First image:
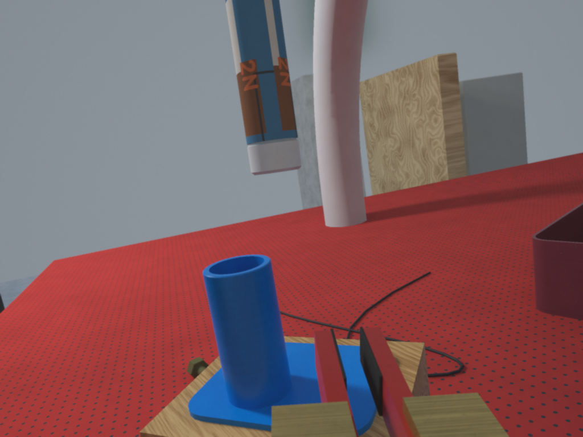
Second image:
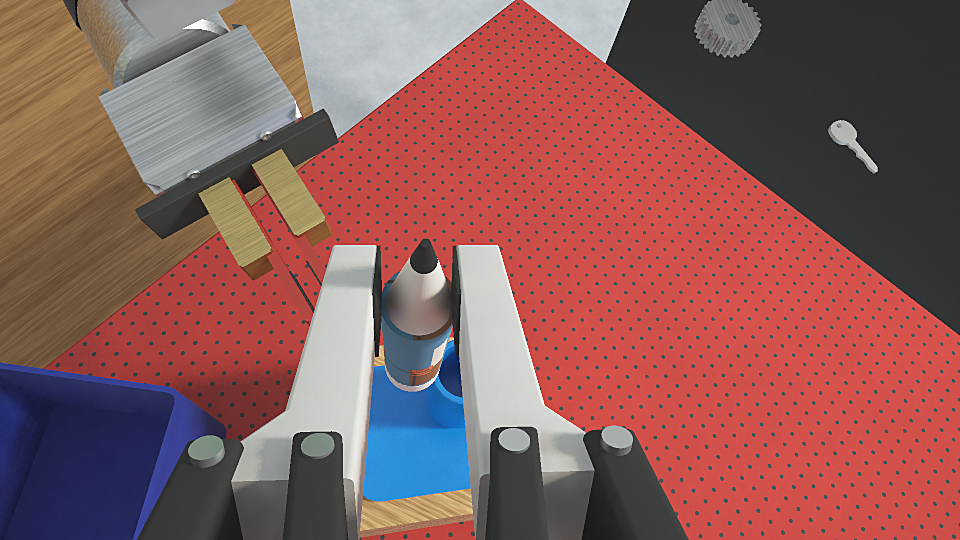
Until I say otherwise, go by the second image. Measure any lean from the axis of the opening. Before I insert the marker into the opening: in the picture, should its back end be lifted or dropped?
Lifted

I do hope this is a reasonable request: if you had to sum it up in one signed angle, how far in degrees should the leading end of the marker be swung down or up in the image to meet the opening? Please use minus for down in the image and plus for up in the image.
-3°

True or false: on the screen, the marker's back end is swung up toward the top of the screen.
False

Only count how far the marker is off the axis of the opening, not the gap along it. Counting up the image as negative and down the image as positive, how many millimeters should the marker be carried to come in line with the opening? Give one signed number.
-7.1 mm

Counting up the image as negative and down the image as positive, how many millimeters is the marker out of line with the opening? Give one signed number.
+7.1 mm

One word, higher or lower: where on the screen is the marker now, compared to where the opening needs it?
lower

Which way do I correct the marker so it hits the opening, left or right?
right

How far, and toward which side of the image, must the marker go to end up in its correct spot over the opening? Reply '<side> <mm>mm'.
right 19.8mm
